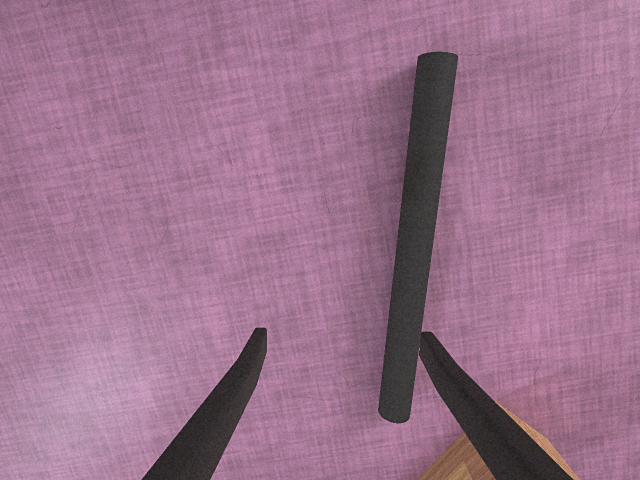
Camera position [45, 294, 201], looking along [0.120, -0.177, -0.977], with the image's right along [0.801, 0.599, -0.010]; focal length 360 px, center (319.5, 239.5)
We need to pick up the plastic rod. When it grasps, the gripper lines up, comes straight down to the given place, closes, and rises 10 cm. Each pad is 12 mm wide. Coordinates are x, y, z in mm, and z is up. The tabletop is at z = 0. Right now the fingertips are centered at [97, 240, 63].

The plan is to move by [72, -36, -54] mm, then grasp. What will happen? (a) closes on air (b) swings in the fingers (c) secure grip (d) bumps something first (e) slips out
c

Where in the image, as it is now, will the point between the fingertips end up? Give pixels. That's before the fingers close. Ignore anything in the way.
[396, 408]

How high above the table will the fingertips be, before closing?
10 mm

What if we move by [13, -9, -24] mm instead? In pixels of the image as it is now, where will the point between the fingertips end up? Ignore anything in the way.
[349, 347]

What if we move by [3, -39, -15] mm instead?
[296, 389]

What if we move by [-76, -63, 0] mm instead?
[110, 352]
